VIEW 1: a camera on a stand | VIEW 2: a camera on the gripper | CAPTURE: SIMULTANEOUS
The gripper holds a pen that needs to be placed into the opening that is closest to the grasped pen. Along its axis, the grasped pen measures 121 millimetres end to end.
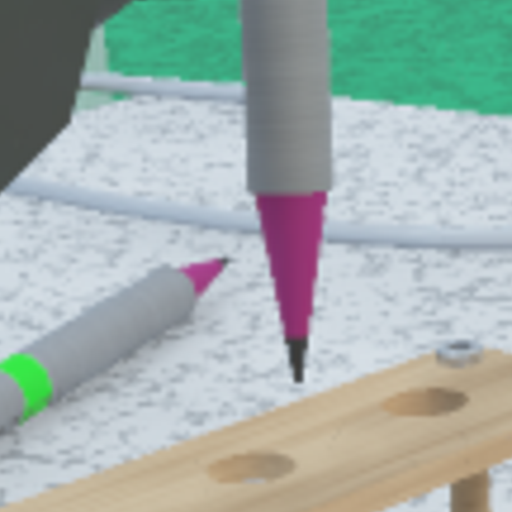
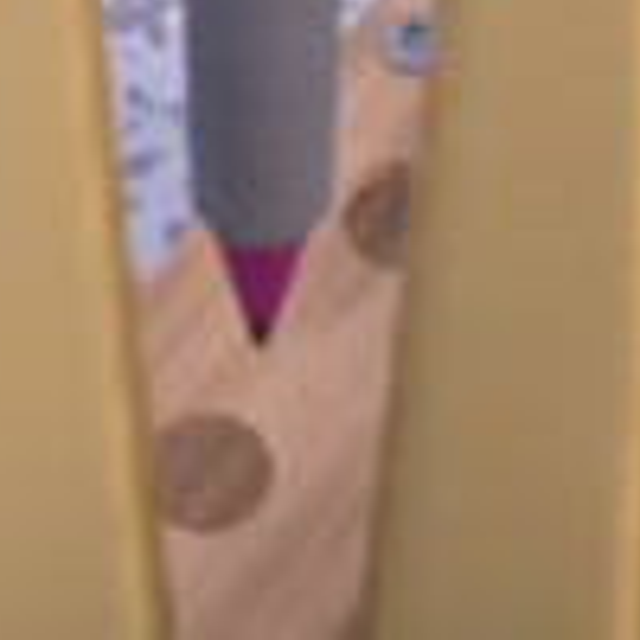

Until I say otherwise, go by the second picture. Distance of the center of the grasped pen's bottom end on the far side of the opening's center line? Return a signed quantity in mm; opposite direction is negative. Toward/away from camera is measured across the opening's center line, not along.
8.1
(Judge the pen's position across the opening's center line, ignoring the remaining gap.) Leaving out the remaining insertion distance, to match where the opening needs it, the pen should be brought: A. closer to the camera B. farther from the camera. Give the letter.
A
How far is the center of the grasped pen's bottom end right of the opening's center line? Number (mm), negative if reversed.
4.4
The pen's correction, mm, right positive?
-4.4 mm
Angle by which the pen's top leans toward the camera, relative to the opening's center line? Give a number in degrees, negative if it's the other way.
-10
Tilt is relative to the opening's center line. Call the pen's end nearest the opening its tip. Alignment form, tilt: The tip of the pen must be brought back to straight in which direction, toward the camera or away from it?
The tip must be brought back 10° away from the camera.
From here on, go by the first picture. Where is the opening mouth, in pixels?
(250, 468)
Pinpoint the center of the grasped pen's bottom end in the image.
(298, 383)
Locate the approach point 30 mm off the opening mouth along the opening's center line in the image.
(225, 199)
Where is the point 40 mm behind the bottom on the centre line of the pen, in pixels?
(284, 16)
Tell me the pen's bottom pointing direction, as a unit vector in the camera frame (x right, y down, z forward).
[0.04, 0.99, 0.14]
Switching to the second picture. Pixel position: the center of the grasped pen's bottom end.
(260, 343)
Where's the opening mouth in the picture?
(205, 472)
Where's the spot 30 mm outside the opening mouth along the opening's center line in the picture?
(194, 342)
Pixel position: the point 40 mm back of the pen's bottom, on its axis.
(262, 16)
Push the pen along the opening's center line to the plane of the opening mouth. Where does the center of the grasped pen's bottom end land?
(260, 373)
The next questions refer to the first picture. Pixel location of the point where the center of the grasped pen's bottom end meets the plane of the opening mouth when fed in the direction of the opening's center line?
(303, 442)
